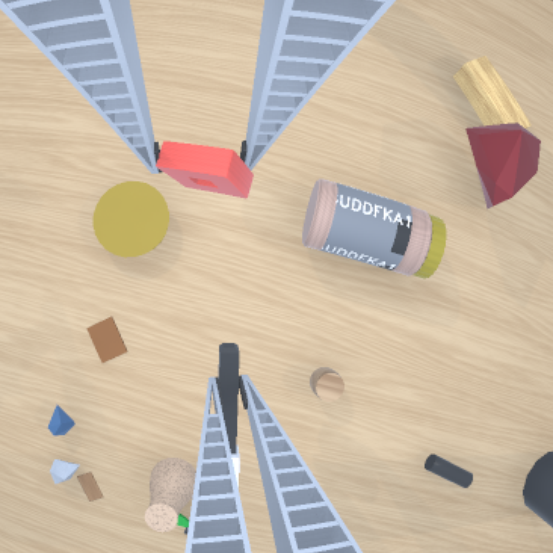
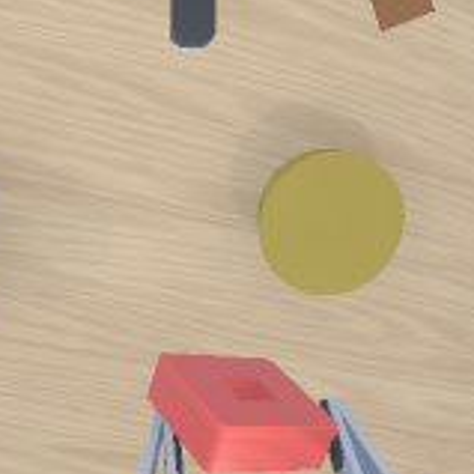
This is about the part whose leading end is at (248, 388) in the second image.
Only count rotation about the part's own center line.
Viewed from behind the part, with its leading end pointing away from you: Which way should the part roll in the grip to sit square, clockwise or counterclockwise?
Counterclockwise
